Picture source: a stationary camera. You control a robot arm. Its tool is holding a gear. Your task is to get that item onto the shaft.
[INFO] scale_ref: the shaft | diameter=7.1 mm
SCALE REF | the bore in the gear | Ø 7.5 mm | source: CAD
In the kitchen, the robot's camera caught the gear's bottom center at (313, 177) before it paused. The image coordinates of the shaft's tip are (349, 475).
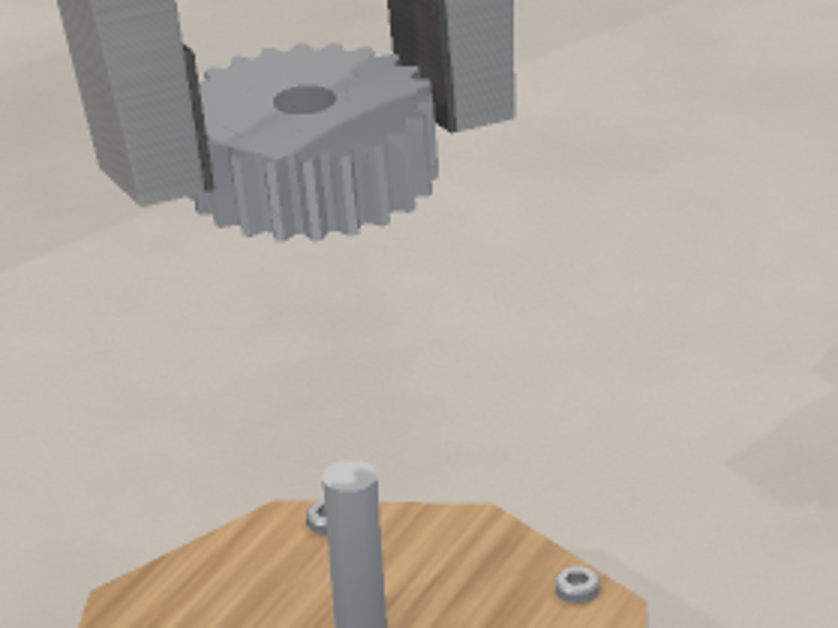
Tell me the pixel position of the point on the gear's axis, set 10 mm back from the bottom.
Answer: (304, 103)

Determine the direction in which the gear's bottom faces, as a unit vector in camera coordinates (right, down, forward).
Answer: [0.02, 0.78, 0.63]

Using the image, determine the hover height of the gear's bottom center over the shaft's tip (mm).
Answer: 41.4

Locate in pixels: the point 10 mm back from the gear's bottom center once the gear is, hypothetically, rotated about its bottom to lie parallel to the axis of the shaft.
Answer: (307, 102)

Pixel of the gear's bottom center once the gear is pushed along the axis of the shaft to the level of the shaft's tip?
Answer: (335, 459)

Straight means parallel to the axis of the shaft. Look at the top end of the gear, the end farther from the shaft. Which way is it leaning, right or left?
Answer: Left

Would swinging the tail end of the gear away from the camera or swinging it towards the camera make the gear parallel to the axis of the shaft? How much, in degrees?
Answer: 1° away

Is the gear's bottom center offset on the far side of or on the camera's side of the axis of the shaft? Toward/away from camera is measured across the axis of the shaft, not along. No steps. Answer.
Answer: Far side

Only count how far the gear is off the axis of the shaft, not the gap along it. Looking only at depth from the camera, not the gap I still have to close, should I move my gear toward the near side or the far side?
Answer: Toward the near side.

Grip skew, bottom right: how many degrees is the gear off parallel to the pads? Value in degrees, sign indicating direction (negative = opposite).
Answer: +2
